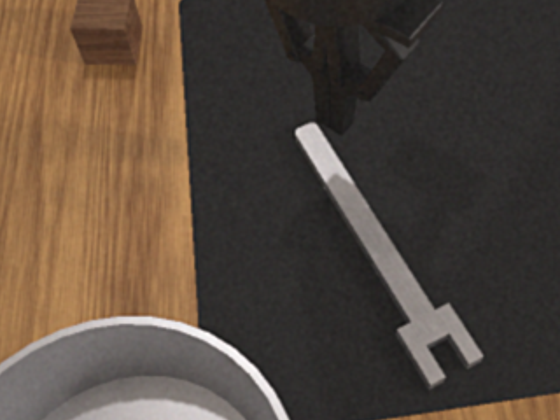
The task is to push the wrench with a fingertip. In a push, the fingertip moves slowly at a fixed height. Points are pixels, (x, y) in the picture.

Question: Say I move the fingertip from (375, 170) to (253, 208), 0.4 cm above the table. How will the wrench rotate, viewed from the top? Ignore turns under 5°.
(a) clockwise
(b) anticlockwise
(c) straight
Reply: b
